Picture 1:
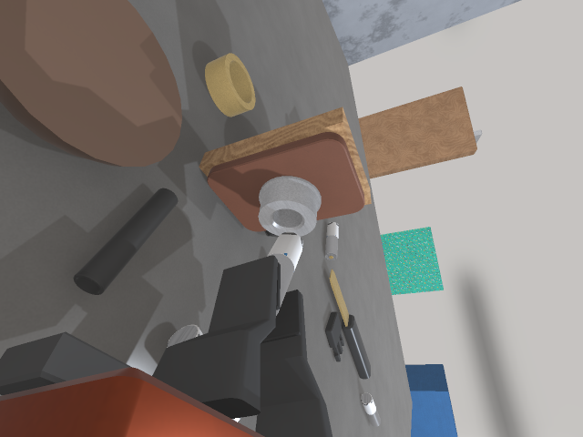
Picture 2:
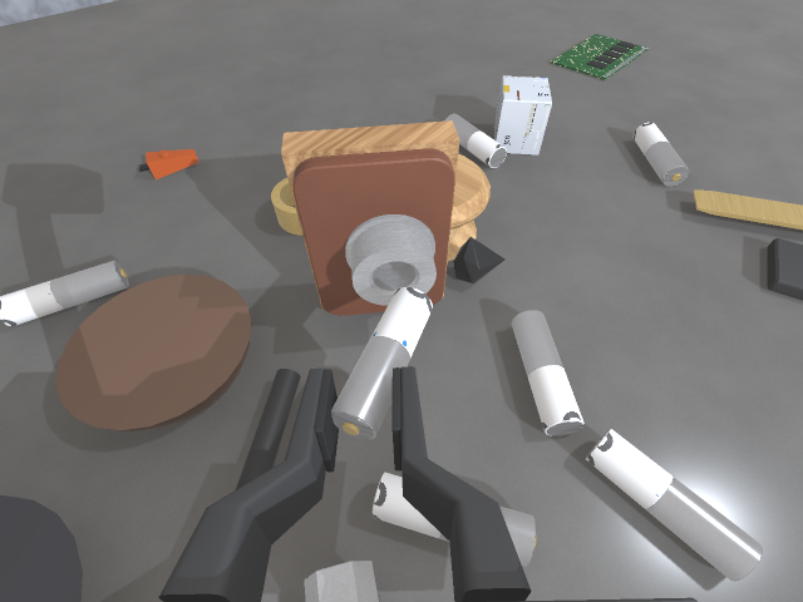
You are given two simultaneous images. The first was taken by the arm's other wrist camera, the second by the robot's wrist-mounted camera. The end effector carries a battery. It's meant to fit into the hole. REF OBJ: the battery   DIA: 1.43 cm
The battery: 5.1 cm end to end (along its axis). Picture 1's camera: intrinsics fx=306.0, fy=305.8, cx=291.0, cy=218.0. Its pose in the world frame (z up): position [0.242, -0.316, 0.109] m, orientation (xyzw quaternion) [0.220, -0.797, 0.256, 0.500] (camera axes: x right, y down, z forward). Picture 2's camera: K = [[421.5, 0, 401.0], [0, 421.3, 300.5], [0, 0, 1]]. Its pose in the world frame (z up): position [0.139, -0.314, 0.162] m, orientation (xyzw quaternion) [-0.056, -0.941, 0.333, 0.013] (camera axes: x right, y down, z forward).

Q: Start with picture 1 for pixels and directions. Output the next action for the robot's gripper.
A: Swing the battery's back end 10° right and 26° away from the camera, pivoting on its leading end. Move the battery 3.1 mm left and 4.6 mm towards the camera. Then push it straight in.
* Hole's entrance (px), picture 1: (287, 220)
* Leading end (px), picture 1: (290, 243)
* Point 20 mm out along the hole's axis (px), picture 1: (283, 251)
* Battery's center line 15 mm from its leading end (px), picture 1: (283, 258)
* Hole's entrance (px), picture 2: (394, 279)
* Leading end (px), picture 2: (413, 301)
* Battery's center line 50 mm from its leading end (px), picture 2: (351, 426)
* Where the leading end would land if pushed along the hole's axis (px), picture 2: (409, 276)
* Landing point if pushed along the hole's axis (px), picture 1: (292, 226)
